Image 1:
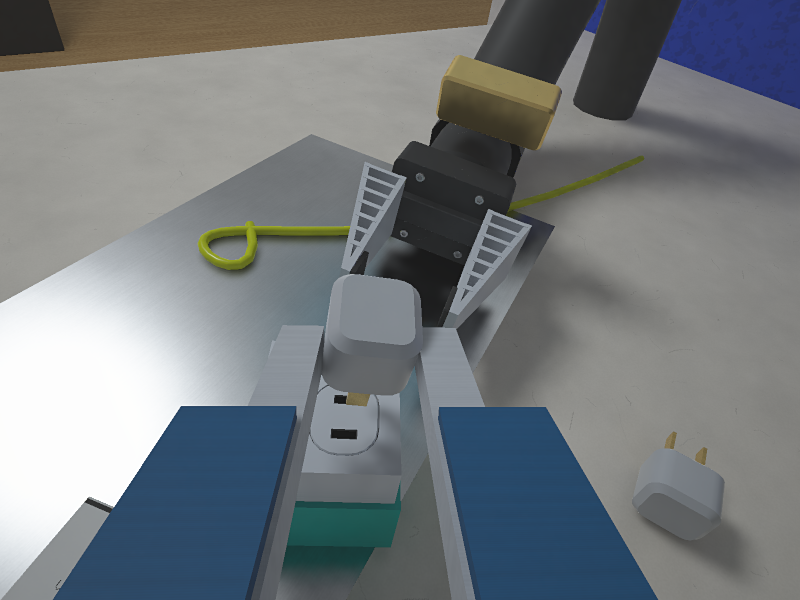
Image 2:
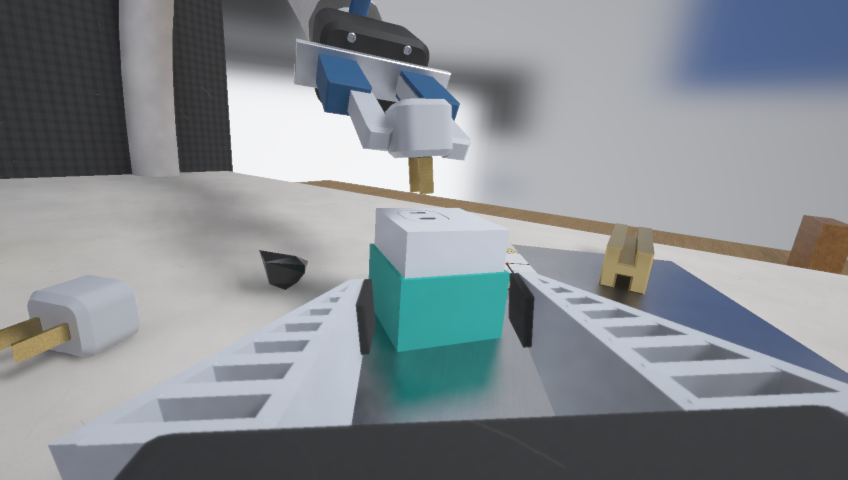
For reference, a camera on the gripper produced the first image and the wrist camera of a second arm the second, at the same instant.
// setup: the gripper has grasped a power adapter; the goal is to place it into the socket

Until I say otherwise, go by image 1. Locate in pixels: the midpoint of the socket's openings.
(345,416)
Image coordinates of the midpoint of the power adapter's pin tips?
(357,385)
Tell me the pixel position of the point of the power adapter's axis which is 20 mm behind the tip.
(367,349)
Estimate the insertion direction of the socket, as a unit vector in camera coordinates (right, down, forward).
[-0.12, 0.73, 0.67]
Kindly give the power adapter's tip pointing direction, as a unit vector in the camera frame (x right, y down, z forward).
[-0.21, 0.66, 0.72]
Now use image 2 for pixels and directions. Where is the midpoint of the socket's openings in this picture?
(422,215)
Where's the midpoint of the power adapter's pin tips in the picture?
(421,193)
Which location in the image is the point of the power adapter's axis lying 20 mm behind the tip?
(419,147)
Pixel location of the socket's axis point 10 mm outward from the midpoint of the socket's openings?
(424,194)
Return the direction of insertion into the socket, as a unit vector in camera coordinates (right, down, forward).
[-0.07, 0.96, 0.28]
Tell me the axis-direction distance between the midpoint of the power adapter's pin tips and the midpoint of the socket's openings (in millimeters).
11.1 mm
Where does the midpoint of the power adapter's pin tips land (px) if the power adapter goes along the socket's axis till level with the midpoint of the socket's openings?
(419,217)
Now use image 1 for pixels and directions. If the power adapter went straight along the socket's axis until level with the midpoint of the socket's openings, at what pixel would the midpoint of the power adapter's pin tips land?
(355,406)
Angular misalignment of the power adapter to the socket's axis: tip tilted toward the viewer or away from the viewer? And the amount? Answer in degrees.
away, 5 deg
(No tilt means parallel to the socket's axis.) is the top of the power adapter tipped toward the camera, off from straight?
yes
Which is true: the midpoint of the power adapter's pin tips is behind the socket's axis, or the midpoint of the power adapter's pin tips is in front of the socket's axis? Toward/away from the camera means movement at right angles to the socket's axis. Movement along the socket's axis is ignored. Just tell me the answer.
behind
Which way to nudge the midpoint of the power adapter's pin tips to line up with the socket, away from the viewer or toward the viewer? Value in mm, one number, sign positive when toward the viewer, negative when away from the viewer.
4.1
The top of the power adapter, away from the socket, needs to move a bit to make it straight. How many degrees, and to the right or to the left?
5° to the left
